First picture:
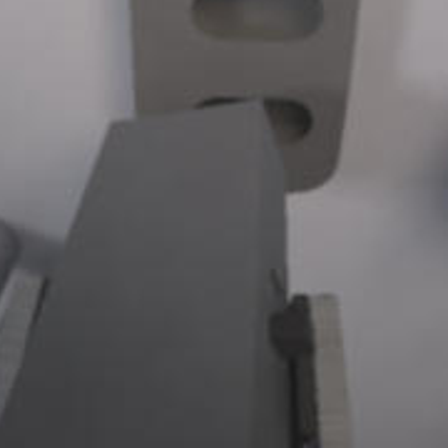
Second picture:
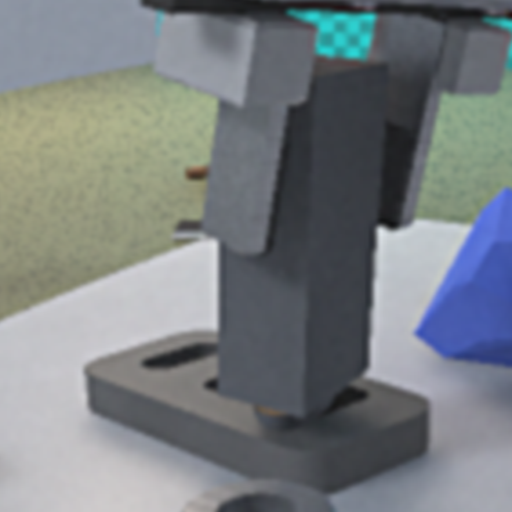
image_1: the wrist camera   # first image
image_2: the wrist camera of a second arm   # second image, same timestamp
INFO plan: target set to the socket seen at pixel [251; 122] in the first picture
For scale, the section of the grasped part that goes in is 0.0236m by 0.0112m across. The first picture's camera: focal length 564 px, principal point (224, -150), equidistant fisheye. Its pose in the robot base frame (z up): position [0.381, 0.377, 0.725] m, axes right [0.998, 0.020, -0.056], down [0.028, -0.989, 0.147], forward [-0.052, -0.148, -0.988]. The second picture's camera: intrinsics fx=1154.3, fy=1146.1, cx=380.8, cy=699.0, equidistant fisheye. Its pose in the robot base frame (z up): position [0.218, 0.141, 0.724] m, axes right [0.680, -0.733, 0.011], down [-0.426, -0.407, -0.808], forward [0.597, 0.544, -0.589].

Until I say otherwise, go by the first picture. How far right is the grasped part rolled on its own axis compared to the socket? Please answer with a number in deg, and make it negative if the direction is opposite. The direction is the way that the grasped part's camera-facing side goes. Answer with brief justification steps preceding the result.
Across its tip, its midline runs from (155, 133) to (252, 118)
Matched to the socket, that would run from (152, 123) to (253, 129)
So it's rolled about 16° left
Answer: -16
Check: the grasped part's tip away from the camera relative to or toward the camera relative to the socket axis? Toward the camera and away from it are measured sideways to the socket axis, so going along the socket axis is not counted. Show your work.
The first picture: tip at (202, 127), socket at (251, 122)
The second picture: tip at (295, 412), socket at (323, 402)
Let g be the gap along the axis, d the offset away from the first picture's camera, and s the offset to the right in the first picture
s ≈ -9.5 mm
In the first picture it looks 1.3 mm out along the axis: 0.59 g + 0.81 d + 0.06 s = 1.3
In the second picture it looks -2.1 mm out along the axis: 0.93 g - 0.27 d + 0.24 s = -2.1
Solving: g = 0.7 mm, d = 1.8 mm
Answer: away
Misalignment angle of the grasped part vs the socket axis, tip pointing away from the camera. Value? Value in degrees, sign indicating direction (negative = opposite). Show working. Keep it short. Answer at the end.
Tip at (202, 127)
50 mm back along its center line: (166, 351)
If it were straight, that would be at (168, 339)
The difference has a component of 13.2 px away from the camera
At about 3.51 px/mm, that's 13.2 / 3.51 = 3.8 mm
Its tail end leans asin(3.8 / 50) = 4° that way, so its tip points toward the camera
Answer: -4
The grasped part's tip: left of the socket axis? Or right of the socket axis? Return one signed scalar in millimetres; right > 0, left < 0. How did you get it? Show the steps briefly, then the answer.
Tip at (202, 127), socket at (251, 122)
Gap along the axis ≈ 0.7 mm
Pushed straight in, it lands at (203, 124)
Its miss has a component of 48.5 px left
Scale that way ≈ 5.1 px/mm
Offset = 48.5 / 5.1 = 9.5 mm
Answer: -9.5
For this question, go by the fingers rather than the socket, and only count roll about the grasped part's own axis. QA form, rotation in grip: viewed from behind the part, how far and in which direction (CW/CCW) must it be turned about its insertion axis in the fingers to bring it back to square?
16° CW
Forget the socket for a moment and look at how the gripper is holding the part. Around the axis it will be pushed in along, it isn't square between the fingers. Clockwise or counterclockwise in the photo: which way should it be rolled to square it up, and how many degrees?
clockwise, 16 degrees
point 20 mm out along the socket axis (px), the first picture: (250, 189)
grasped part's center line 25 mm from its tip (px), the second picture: (298, 302)
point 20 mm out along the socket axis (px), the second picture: (322, 315)
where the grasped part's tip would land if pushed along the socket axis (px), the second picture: (295, 415)
